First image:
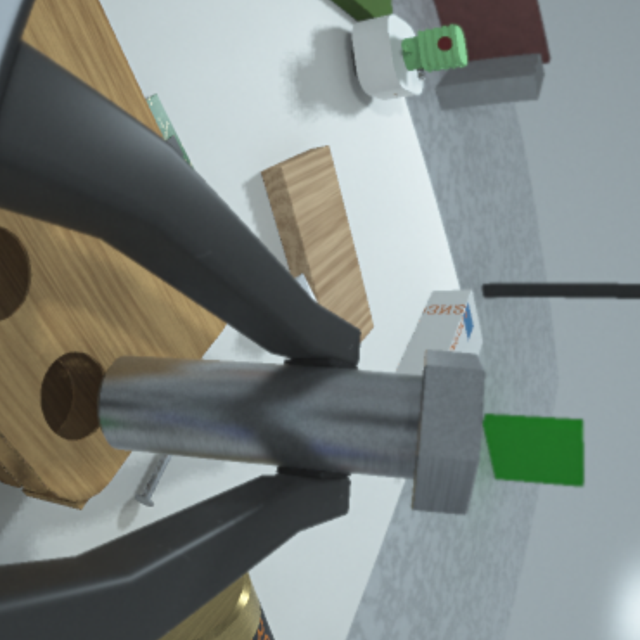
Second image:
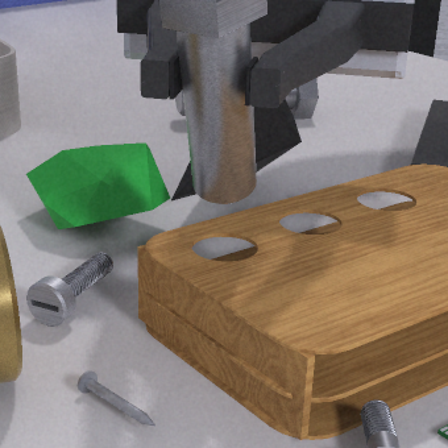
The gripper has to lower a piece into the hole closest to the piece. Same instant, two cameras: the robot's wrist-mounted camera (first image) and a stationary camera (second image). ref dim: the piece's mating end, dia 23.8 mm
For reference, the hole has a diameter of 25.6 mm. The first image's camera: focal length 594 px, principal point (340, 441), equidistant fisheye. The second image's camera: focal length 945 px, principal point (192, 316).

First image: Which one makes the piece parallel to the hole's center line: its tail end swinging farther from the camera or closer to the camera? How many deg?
Closer, 21 degrees

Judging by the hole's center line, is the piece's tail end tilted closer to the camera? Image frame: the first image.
No

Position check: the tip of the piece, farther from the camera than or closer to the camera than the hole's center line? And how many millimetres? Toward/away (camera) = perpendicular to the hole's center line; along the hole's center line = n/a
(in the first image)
Closer, 4.1 mm

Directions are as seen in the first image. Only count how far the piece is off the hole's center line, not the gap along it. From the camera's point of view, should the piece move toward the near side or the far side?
Toward the far side.

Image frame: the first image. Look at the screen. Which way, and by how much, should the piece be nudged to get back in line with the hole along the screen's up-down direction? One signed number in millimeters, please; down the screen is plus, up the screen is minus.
-1.2 mm

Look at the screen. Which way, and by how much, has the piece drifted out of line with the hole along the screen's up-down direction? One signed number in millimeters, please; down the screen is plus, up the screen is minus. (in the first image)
+1.2 mm

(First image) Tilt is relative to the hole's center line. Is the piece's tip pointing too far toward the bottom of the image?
No

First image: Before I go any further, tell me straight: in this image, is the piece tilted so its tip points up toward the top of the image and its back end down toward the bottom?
Yes
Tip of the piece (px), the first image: (116, 402)
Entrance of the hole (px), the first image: (76, 396)
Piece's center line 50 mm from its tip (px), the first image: (308, 417)
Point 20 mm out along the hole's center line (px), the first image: (120, 397)
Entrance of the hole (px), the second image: (224, 246)
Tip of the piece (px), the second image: (225, 186)
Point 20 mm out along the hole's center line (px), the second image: (226, 198)
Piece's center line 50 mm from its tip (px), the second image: (216, 73)
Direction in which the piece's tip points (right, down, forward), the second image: [0.08, 0.65, 0.76]
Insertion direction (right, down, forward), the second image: [-0.02, 0.87, 0.49]
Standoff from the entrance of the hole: 23.1 mm
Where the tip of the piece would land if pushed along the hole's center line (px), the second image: (223, 242)
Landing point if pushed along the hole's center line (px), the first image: (65, 400)

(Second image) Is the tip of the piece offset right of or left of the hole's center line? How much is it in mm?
Left, 0.7 mm
